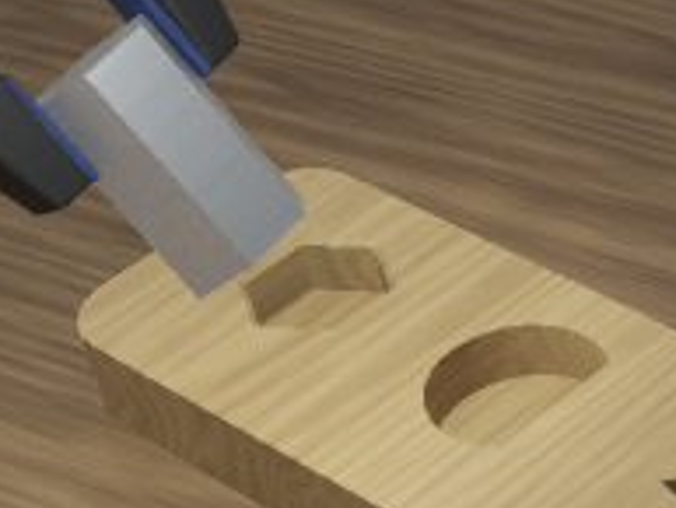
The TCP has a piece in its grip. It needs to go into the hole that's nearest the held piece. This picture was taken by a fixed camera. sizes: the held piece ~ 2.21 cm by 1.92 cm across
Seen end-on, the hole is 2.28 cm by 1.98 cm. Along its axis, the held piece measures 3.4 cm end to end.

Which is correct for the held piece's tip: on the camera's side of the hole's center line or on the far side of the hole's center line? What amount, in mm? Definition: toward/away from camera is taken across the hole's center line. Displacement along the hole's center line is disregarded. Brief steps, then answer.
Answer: Lower end at x=251, y=247, hole at x=316, y=282
Gap along the axis ≈ 12.6 mm
Pushed straight in, it lands at x=270, y=317
Its miss has a component of 23.3 px towards the camera
Scale that way ≈ 4.06 px/mm
Offset = 23.3 / 4.06 = 5.7 mm
Final answer: 5.7 mm to the camera's side

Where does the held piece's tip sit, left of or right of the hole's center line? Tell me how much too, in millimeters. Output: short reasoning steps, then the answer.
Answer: Lower end at x=251, y=247, hole at x=316, y=282
Gap along the axis ≈ 12.6 mm
Pushed straight in, it lands at x=270, y=317
Its miss has a component of 53.2 px left
Scale that way ≈ 6.96 px/mm
Offset = 53.2 / 6.96 = 7.6 mm
Final answer: 7.6 mm left

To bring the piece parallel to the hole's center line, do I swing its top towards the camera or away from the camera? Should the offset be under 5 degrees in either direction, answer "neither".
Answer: Towards

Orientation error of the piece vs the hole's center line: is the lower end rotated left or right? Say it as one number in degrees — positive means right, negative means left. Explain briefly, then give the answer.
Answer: Lower end at x=251, y=247
30 mm back along its center line: x=107, y=84
If it were straight, that would be at x=202, y=69
The difference has a component of 98.6 px left
At about 7.51 px/mm, that's 98.6 / 7.51 = 13.1 mm
Its top leans asin(13.1 / 30) = 26° that way, so its lower end points right
Final answer: 26

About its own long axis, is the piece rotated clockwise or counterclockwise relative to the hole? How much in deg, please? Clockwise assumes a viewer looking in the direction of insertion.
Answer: 0 degrees
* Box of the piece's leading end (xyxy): [199, 199, 305, 297]
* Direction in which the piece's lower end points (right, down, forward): [0.58, 0.72, 0.38]
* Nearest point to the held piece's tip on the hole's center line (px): x=298, y=212
